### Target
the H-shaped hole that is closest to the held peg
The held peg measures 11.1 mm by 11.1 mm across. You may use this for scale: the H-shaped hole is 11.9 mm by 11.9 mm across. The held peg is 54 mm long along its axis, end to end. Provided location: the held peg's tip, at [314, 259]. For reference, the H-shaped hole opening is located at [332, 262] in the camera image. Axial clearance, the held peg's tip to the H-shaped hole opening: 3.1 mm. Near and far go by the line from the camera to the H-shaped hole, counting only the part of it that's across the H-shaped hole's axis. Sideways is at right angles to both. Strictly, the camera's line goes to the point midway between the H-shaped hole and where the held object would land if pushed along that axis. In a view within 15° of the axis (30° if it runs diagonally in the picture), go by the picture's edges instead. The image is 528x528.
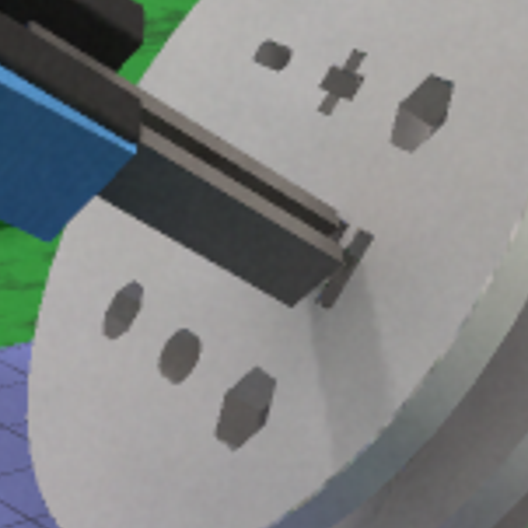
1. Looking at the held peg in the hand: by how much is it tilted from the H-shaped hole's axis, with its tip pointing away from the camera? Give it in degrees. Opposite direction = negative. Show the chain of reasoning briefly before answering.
If it were straight, the held peg would be seen about 59° from end-on
It's seen about 61° from end-on
Its tail end leans 61 - 59 = 2° further from the camera, so its tip points nearer to the camera
Final answer: -2
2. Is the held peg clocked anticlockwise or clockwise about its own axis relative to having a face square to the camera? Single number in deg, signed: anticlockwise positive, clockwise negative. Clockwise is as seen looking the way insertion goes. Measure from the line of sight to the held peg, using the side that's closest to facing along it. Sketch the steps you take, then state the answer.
Across its tip, its midline runs from [289, 281] to [340, 236]
Square to the camera, that would run from [294, 292] to [334, 225]
So it's rolled about 34° clockwise
Final answer: -34
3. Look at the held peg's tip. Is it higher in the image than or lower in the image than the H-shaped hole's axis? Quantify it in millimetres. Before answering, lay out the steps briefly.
Tip at [314, 259], H-shaped hole at [332, 262]
Gap along the axis ≈ 3.1 mm
Pushed straight in, it lands at [330, 268]
Its miss has a component of 6.8 px toward the bottom of the picture
Scale that way ≈ 6.93 px/mm
Offset = 6.8 / 6.93 = 1.0 mm
Final answer: 1.0 mm lower
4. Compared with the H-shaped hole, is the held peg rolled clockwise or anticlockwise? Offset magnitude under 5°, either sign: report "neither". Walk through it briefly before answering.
Across its tip, its midline runs from [289, 281] to [340, 236]
Matched to the H-shaped hole, that would run from [294, 292] to [334, 225]
So it's rolled about 34° clockwise
Final answer: clockwise
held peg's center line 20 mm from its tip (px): [206, 194]
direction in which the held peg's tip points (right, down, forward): [0.77, 0.41, 0.48]
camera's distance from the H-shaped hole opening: 26.6 cm
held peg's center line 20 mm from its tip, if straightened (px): [208, 195]
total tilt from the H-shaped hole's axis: 2°
